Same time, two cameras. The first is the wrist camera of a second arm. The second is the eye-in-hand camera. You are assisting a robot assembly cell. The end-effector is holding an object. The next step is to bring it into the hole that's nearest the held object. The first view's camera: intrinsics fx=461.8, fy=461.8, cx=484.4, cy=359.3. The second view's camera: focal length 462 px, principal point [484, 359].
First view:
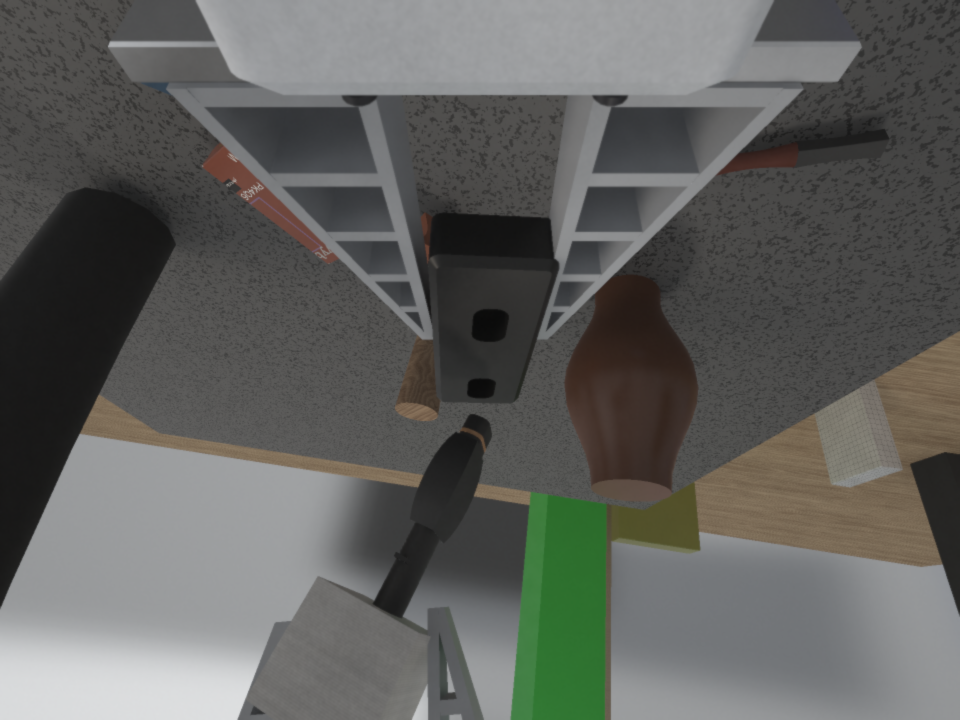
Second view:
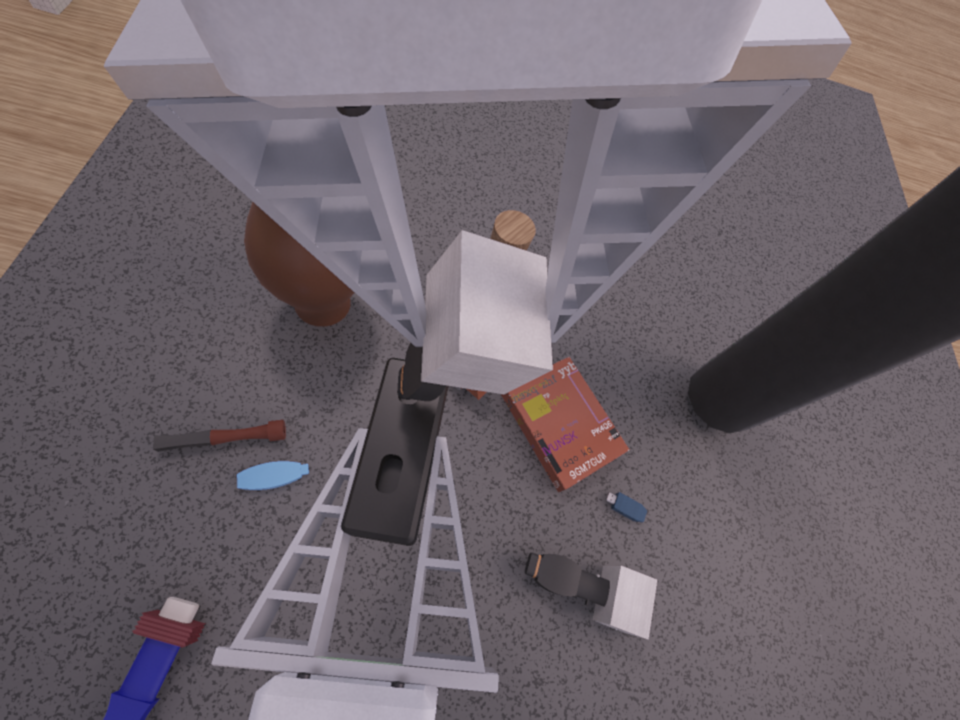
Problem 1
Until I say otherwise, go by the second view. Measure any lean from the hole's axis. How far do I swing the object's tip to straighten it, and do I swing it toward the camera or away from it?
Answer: 12°, toward the camera
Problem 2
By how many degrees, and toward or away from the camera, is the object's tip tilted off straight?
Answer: 12 degrees, away from the camera.
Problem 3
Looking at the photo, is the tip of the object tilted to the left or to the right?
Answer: To the left.
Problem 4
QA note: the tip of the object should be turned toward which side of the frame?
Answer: Right
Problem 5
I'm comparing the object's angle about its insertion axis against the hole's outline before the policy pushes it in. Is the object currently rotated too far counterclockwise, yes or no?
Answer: Yes.
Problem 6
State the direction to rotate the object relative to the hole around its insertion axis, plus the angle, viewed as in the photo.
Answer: clockwise, 10°
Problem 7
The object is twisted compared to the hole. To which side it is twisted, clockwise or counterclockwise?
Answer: Counterclockwise
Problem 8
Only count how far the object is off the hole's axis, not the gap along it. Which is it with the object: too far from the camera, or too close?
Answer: Too close to the camera, 4.7 mm.
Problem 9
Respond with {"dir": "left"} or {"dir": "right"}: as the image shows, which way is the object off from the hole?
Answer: {"dir": "left"}
